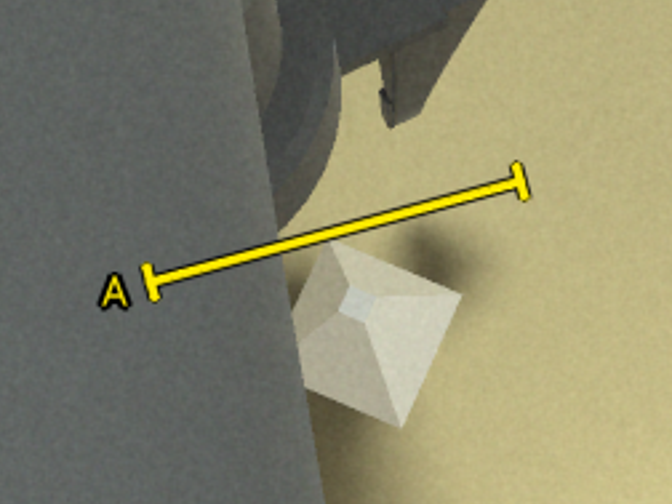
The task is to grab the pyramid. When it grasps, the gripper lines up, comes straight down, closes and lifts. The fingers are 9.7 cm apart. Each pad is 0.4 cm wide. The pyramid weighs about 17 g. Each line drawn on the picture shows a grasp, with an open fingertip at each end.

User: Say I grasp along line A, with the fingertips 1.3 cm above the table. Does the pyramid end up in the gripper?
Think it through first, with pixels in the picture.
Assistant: Open fingertips: [150, 282] and [520, 181]
Way in: clear.
Between the pads: nothing. They close 0.5 cm to the side of it.
Answer: No
